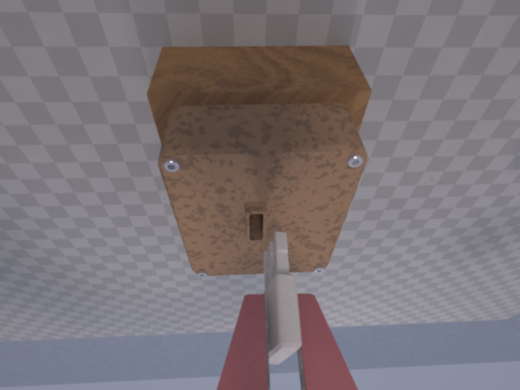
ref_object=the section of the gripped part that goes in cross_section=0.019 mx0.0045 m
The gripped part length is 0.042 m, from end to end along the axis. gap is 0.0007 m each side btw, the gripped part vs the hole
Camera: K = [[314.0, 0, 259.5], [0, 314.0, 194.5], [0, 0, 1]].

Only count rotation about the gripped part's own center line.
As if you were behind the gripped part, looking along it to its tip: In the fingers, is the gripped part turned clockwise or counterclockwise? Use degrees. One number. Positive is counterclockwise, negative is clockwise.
-15
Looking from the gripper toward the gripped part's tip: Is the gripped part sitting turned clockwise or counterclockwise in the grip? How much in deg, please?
Clockwise, 15°
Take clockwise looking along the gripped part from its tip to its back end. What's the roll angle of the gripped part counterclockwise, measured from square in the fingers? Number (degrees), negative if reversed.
15
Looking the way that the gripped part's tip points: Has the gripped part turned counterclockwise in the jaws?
No
